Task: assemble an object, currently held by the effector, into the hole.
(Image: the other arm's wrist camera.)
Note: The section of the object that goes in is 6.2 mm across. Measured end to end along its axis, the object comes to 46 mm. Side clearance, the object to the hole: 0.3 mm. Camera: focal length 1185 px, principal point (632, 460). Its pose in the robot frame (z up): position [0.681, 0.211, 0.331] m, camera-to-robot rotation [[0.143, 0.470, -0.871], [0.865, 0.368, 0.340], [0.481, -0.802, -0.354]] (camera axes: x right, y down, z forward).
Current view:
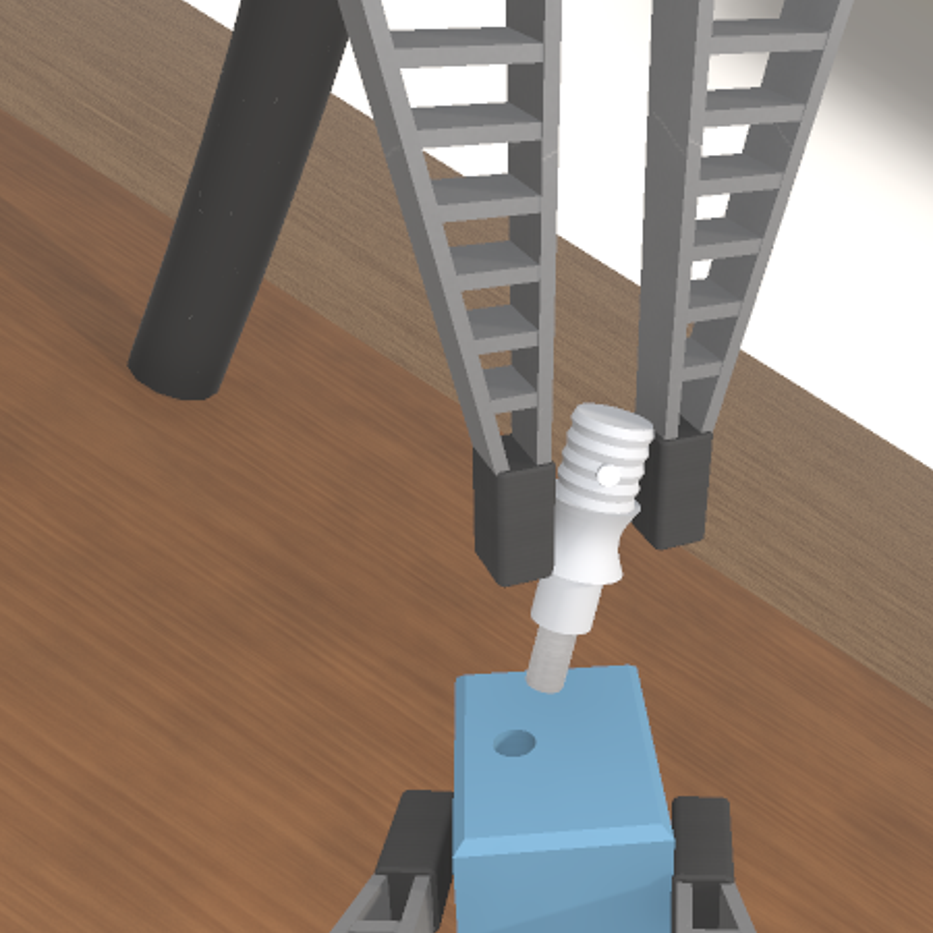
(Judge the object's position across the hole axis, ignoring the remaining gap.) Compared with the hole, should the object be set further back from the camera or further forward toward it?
Further forward
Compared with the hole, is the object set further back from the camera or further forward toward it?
Further back
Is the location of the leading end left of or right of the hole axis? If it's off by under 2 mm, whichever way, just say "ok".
Right
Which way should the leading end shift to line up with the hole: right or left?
Left
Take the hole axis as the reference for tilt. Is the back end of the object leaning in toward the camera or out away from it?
away
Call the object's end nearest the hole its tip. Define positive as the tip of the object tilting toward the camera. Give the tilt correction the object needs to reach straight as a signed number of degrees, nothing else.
-7
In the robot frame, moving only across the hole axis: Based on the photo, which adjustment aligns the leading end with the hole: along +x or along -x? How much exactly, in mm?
+x, 7.3 mm
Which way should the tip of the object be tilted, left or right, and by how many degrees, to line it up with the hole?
Right, 15 degrees
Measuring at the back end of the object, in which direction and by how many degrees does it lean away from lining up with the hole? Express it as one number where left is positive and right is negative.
-15°
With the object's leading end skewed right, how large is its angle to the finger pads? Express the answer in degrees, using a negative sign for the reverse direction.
-16
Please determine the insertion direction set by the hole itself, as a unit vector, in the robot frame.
[0.06, 0.47, -0.88]
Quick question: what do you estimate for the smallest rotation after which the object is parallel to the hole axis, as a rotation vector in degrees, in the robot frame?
[15, 5, 4]
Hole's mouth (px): (514, 743)
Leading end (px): (544, 683)
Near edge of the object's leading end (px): (545, 693)
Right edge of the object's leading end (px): (562, 687)
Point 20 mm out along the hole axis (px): (510, 635)
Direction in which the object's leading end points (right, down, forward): [-0.25, 0.93, 0.27]
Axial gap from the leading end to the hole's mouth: 5.6 mm
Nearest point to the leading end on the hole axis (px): (513, 713)
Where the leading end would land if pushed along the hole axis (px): (544, 712)
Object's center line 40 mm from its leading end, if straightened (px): (538, 459)
